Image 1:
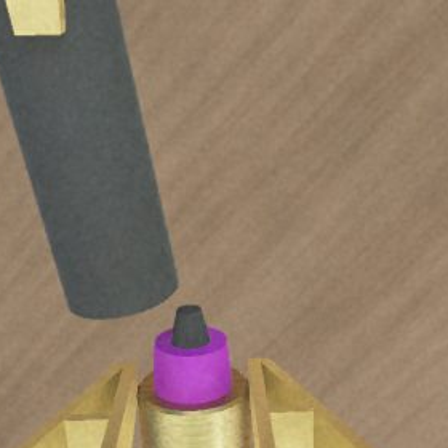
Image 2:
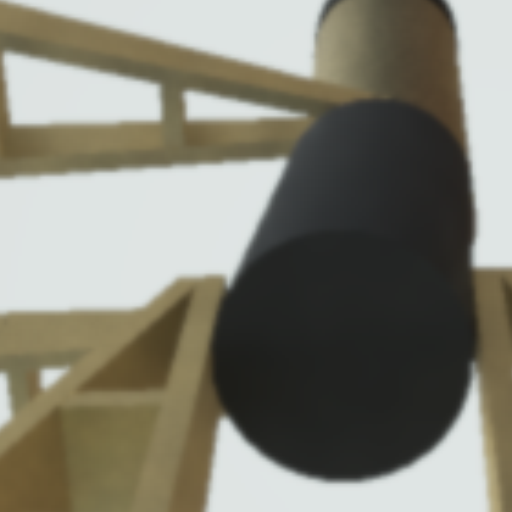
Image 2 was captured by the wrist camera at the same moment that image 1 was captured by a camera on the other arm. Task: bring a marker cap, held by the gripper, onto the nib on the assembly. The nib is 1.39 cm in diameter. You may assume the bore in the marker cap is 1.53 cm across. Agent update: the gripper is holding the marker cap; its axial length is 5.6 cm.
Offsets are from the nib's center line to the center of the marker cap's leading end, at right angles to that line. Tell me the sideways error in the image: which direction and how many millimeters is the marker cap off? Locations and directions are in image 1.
Left, 11 mm

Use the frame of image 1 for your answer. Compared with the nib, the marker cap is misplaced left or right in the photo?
Left

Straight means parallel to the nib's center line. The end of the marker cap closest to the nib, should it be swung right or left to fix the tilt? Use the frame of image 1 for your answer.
It should be swung left.

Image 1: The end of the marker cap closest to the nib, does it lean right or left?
It leans right.

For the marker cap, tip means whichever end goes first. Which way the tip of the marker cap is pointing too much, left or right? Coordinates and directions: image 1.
It points too much to the right.
